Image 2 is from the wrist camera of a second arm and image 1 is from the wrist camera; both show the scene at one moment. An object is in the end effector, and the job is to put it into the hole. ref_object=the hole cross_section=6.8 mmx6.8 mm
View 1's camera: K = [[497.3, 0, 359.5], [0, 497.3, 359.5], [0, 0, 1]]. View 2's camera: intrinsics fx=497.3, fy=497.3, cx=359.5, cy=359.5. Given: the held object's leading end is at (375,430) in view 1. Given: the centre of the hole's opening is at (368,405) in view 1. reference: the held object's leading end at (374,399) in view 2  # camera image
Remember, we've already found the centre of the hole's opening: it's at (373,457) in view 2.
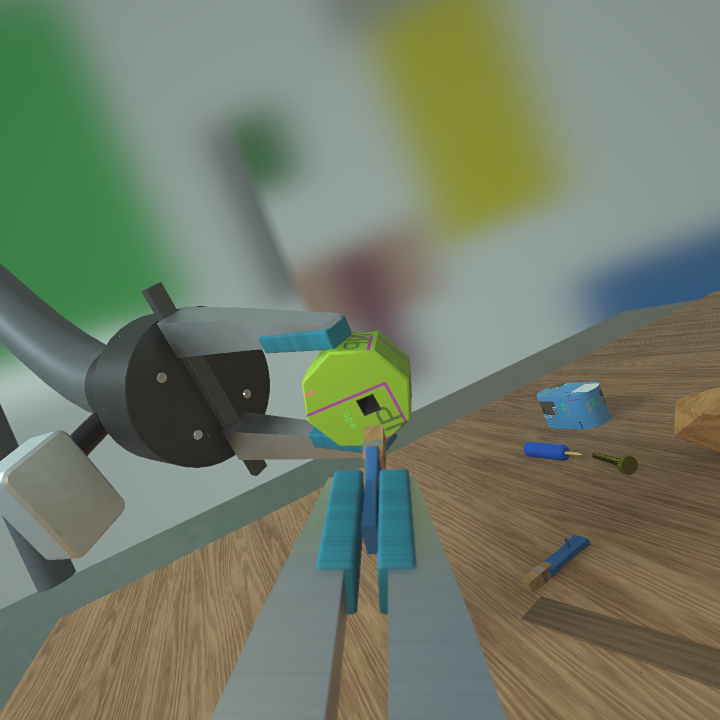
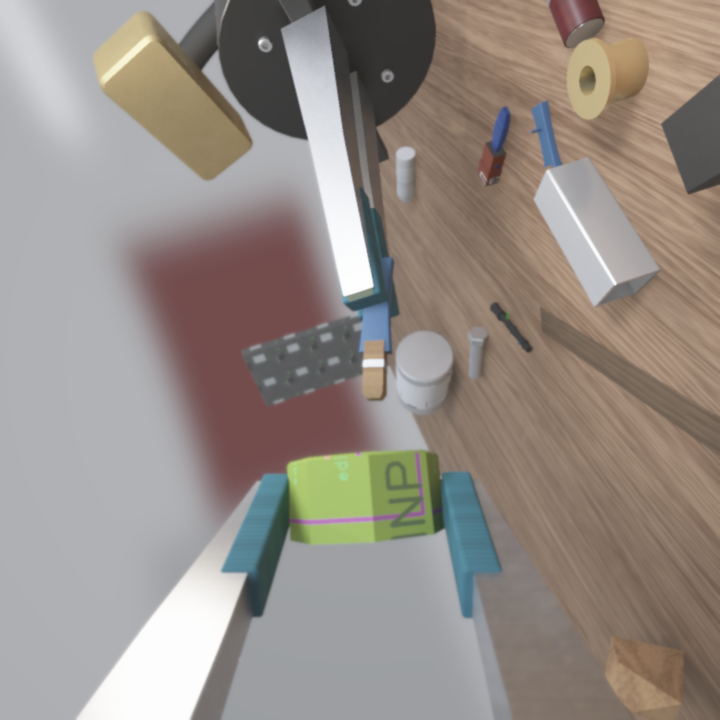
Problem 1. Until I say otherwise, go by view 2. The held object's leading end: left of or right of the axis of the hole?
right
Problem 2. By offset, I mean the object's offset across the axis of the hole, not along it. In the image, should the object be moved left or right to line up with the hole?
Left
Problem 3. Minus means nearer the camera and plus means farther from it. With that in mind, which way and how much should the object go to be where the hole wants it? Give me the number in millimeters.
-3 mm
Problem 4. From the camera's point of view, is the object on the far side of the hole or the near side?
The far side
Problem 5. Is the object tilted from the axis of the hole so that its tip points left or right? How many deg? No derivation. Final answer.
6.3° left
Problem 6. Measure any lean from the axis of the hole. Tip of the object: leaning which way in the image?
Left
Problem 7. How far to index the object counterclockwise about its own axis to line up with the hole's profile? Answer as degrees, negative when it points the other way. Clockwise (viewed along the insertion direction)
+17.0
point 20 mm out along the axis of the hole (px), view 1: (362,435)
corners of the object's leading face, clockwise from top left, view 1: (367,426), (380,424), (382,434), (370,436)
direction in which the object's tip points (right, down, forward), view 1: [0.04, -0.48, 0.88]
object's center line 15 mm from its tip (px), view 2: (375,350)
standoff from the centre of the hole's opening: 17 mm
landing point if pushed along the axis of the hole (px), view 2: (379,457)
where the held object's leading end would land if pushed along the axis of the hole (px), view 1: (379,405)
